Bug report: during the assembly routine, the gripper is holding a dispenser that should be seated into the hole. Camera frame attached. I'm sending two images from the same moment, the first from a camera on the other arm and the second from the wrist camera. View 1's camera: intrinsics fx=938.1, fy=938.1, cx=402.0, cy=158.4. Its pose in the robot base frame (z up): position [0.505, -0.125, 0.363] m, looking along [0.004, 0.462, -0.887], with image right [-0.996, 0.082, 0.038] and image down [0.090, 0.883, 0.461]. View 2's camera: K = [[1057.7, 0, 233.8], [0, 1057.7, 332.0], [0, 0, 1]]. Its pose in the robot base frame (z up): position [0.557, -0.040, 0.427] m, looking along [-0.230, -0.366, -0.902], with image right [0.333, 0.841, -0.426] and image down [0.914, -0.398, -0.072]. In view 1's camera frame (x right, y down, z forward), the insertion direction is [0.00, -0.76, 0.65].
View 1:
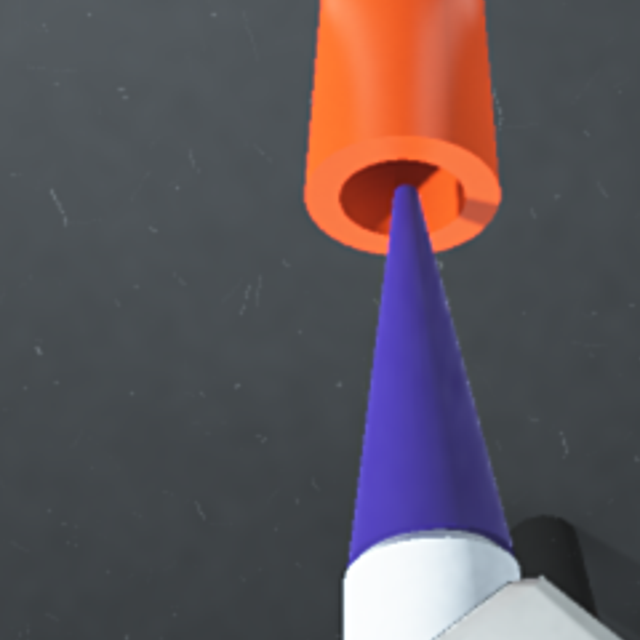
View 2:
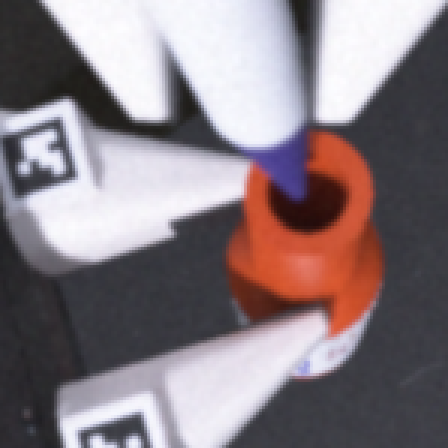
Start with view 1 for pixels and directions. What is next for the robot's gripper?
Tilt the dispenser's rear end 2.6° left and 6.6° away from the camera, pivoting on its leading end. Move the dispenser 1.4 mm away from the camera. Then slide it straight in.
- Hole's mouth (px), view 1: (402, 200)
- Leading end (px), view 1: (406, 193)
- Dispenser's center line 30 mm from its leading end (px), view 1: (426, 486)
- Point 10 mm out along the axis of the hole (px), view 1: (402, 287)
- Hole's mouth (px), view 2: (307, 192)
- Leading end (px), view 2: (297, 192)
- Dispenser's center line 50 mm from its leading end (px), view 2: (238, 46)
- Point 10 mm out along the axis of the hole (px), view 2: (308, 172)
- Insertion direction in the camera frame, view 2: [0.06, 0.16, 0.99]
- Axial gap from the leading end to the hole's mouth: 0.3 mm
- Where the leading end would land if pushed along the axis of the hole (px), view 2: (297, 193)
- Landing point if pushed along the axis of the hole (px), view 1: (406, 191)
